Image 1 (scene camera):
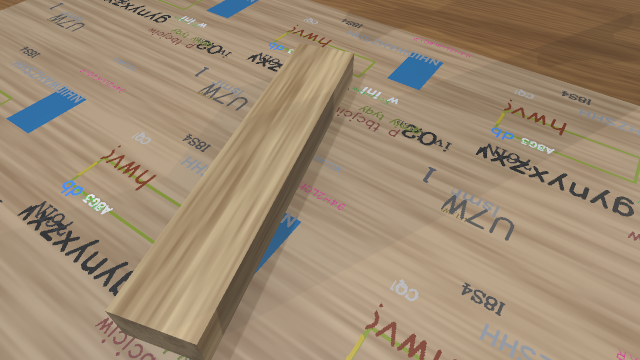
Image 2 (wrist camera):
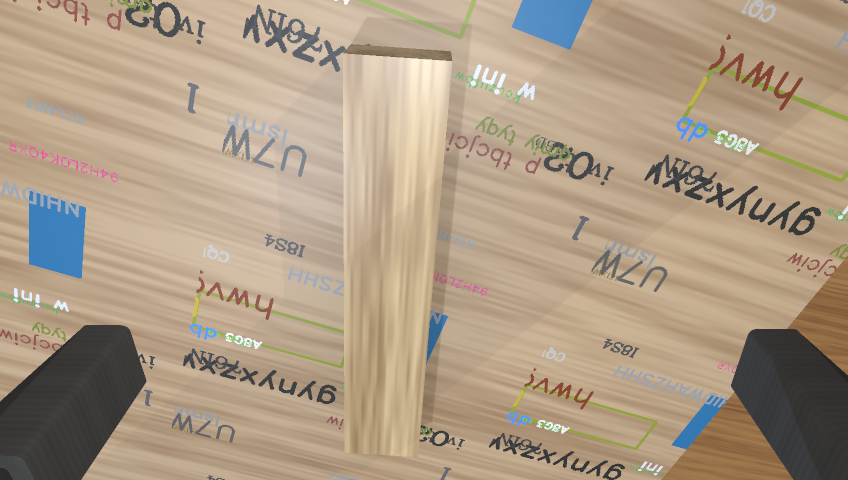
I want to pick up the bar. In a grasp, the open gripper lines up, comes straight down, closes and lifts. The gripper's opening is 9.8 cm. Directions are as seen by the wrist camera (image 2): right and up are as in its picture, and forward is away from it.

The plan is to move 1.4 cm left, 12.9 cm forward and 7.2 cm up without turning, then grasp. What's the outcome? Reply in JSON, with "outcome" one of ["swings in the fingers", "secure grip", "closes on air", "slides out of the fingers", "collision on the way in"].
{"outcome": "secure grip"}

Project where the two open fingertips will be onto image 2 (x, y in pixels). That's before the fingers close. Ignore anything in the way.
[270, 106] and [516, 106]

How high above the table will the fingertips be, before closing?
1.2 cm

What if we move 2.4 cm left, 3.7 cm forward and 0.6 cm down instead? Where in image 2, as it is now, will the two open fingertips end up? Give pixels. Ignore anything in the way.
[117, 345] and [539, 347]

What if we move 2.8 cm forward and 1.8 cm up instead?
[206, 243] and [662, 244]

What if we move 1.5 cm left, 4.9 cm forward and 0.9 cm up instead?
[178, 278] and [565, 280]

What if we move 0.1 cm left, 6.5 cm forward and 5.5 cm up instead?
[256, 114] and [602, 113]

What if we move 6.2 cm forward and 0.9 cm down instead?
[254, 341] and [609, 343]
